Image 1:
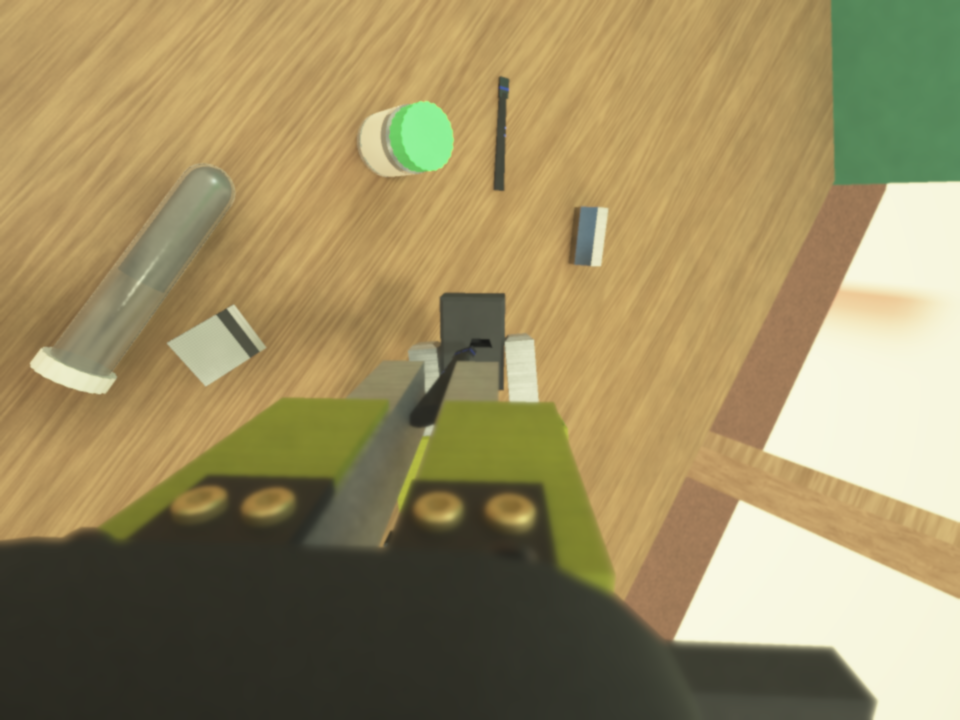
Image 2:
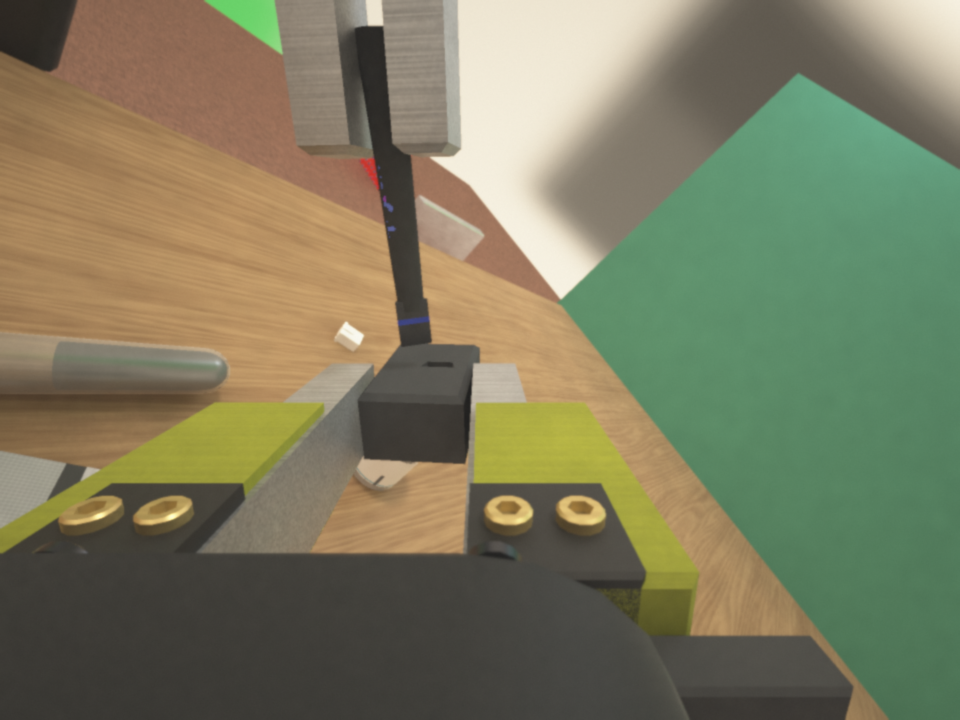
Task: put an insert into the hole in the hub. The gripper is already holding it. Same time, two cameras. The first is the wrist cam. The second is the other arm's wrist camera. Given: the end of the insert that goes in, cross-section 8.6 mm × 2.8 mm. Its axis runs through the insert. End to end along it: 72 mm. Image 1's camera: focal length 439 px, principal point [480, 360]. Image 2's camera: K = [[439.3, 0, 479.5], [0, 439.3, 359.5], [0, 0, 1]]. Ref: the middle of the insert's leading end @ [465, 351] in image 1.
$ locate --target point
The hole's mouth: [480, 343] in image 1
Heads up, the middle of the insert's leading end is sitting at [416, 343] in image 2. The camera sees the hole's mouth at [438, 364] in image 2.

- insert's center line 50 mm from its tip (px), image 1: [443, 388]
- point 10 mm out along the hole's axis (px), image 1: [479, 348]
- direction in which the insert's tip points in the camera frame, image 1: [0.10, -0.23, 0.97]
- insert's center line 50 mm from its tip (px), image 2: [390, 143]
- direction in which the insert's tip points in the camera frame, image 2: [0.07, 0.93, 0.35]
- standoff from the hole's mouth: 6.8 mm
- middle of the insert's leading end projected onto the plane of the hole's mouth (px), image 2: [417, 366]
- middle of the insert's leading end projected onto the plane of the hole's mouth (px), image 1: [466, 347]

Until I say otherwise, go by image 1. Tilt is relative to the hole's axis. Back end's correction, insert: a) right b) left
a

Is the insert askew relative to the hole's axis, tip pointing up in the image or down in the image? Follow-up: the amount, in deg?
down, 1°

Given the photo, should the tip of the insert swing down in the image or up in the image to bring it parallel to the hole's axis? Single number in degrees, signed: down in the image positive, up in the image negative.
-1

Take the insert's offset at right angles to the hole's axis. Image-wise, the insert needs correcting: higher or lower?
Higher

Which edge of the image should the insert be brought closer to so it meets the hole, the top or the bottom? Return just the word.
top

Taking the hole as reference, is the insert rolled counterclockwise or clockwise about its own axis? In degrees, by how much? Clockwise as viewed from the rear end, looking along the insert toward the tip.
counterclockwise, 21°

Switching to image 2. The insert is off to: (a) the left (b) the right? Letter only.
a

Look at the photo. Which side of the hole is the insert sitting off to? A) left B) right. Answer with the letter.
A
